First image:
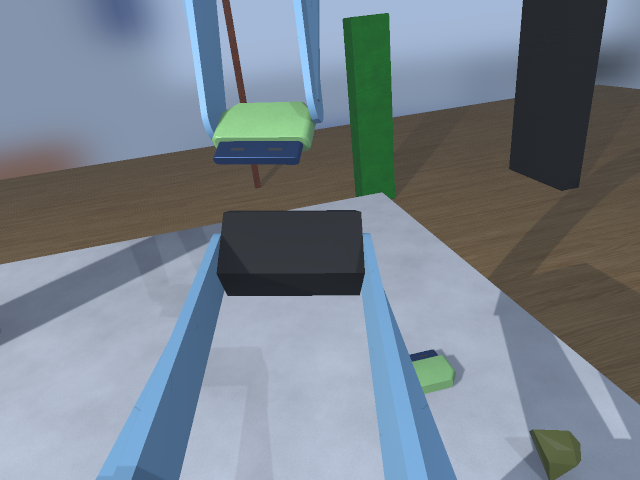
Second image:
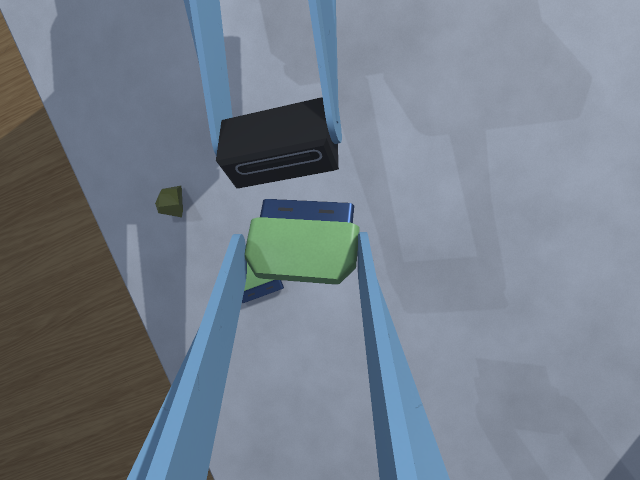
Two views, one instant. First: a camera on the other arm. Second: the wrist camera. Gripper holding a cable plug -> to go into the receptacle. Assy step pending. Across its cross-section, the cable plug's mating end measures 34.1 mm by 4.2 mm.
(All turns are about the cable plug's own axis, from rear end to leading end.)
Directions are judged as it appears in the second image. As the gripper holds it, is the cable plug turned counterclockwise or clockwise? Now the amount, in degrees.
6° counterclockwise

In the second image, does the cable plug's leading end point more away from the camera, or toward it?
away

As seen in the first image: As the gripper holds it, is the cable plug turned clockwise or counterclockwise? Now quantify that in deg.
6° clockwise

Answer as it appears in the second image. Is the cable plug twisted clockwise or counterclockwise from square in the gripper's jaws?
counterclockwise
